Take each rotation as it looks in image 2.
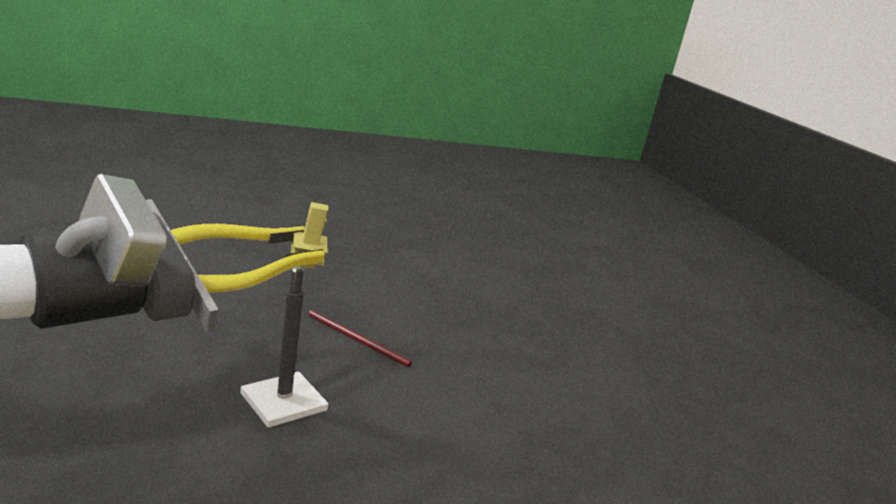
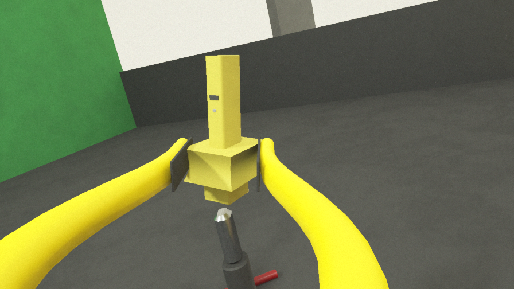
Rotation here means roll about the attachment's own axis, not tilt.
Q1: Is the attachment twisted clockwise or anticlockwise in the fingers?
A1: clockwise

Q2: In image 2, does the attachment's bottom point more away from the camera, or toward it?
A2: away

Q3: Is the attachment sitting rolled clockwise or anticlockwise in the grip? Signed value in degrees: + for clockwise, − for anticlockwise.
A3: 28
